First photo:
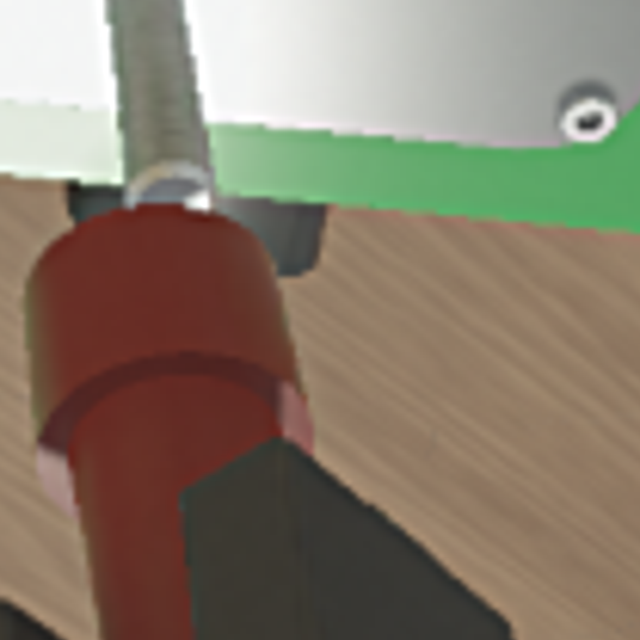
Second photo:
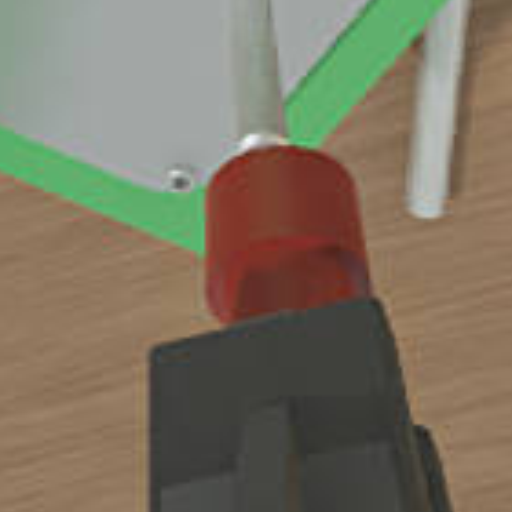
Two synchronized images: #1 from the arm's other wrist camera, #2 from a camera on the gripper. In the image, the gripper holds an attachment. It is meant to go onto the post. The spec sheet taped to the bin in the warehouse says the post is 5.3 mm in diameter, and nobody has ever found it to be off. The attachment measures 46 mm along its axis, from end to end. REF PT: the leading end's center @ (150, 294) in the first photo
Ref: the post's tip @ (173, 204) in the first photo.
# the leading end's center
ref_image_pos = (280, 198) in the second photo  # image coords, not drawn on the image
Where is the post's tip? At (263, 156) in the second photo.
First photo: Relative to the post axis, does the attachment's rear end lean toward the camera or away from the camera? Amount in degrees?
away, 0.5°

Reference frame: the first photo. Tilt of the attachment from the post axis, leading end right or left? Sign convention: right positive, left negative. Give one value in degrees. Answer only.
-1.7

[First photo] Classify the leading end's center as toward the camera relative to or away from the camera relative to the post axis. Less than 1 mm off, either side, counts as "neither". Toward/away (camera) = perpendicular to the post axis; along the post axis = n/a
neither
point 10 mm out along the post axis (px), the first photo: (191, 332)
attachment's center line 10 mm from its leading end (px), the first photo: (173, 438)
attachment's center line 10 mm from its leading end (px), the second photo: (288, 285)
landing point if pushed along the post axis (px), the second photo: (274, 143)
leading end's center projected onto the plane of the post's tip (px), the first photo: (138, 202)

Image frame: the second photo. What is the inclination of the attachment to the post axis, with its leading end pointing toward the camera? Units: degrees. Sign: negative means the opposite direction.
1.4

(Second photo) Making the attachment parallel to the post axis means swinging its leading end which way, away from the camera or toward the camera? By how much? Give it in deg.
away, 1.4°
